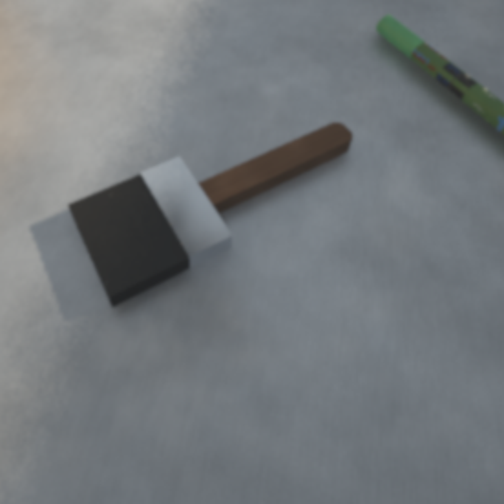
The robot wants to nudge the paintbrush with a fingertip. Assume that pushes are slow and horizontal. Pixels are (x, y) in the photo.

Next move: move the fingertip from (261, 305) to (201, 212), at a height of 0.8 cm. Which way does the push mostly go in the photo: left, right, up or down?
up

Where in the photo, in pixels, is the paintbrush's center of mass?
(196, 203)

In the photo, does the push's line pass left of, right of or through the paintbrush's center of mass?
Through it

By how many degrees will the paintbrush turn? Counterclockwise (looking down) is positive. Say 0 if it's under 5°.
0
